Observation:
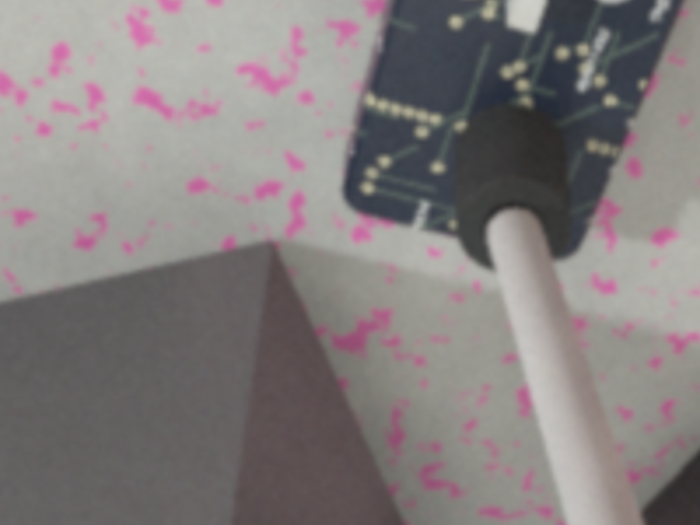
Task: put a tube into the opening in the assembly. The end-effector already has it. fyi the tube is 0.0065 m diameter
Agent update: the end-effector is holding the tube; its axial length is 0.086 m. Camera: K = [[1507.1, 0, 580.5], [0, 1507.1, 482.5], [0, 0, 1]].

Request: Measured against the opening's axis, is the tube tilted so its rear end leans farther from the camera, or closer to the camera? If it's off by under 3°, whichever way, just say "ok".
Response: Closer

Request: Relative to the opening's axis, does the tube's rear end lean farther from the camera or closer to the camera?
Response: Closer
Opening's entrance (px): (514, 229)
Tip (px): (514, 233)
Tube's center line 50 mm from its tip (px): (591, 480)
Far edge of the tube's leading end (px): (515, 257)
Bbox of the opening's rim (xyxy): [486, 206, 542, 251]
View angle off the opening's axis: 35.4°
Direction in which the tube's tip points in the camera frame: [-0.18, -0.59, 0.79]
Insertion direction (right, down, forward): [-0.06, -0.71, 0.71]
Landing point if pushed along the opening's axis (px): (513, 222)
